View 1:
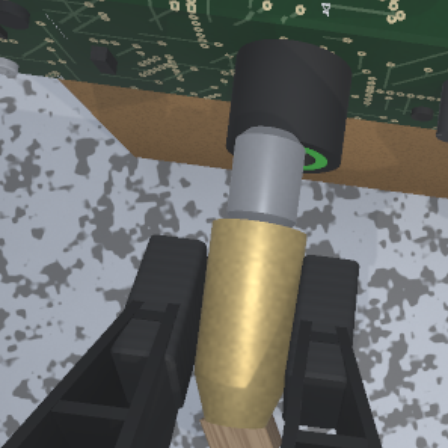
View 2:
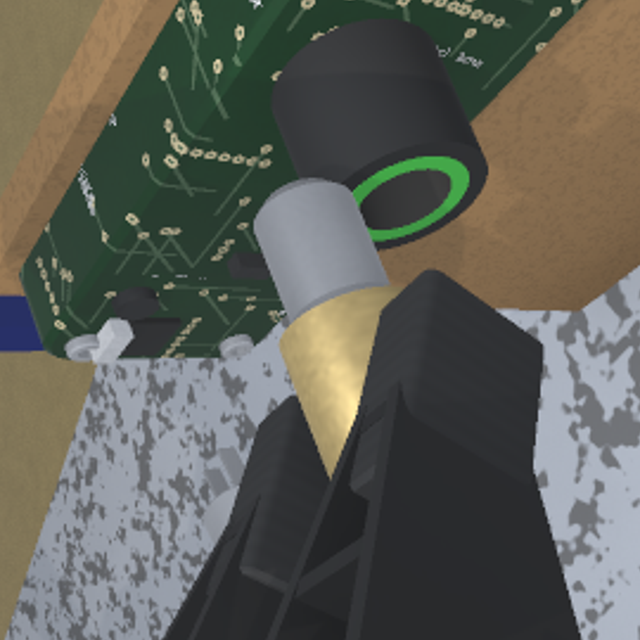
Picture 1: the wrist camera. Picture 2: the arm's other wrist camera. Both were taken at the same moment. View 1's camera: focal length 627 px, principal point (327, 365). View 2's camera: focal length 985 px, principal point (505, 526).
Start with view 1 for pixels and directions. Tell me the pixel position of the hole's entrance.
(283, 156)
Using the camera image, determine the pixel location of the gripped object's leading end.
(272, 135)
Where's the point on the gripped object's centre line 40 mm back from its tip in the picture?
(238, 401)
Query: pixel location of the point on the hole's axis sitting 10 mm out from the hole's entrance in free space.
(276, 214)
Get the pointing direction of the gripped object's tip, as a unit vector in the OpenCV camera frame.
[0.13, -0.99, -0.04]
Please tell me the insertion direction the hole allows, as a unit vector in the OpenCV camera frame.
[0.13, -0.99, -0.04]
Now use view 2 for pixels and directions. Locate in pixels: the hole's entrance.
(404, 200)
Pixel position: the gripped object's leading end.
(299, 200)
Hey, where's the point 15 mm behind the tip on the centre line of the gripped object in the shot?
(352, 334)
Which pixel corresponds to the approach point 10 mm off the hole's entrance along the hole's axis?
(438, 280)
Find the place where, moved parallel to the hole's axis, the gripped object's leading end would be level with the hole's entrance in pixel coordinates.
(295, 190)
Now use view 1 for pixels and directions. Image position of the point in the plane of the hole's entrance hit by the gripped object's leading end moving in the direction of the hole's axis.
(273, 127)
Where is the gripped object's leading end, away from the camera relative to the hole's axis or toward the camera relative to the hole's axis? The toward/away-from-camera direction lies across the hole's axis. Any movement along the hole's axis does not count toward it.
Toward
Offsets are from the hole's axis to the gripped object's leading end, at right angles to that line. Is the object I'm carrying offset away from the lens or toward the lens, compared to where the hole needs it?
It's offset toward the lens.
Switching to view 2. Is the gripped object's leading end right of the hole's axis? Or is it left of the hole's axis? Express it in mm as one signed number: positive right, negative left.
-10.2
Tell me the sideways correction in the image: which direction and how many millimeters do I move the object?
Right, 10.2 mm
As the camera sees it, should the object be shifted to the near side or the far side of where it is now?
the far side
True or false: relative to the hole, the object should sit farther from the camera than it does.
True
